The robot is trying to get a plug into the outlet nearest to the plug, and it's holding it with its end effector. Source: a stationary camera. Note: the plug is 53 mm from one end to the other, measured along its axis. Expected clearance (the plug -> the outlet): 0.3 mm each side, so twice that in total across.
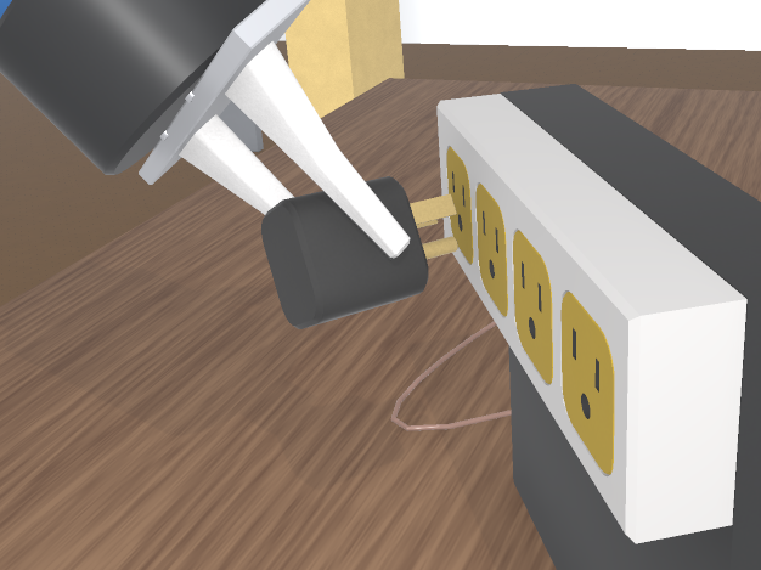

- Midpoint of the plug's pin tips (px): [448, 225]
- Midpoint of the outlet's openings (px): [459, 204]
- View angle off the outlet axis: 78°
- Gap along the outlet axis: 3.5 mm
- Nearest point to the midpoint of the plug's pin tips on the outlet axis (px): [447, 206]
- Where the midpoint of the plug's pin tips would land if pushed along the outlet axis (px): [460, 223]
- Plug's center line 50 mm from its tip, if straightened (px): [284, 247]
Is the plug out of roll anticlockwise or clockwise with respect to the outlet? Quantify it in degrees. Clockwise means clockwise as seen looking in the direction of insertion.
Anticlockwise, 30°
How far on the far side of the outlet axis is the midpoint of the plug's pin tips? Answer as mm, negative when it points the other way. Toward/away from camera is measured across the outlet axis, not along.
2.2
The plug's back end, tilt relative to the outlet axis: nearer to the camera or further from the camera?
Nearer
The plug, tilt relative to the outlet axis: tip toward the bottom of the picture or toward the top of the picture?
Up
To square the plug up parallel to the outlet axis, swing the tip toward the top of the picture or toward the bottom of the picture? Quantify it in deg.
Down, 6°
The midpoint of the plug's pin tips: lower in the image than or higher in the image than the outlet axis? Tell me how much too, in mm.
Lower, 5.6 mm
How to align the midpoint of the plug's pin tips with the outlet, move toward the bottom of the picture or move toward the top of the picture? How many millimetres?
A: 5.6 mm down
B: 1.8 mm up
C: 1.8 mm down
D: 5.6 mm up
D
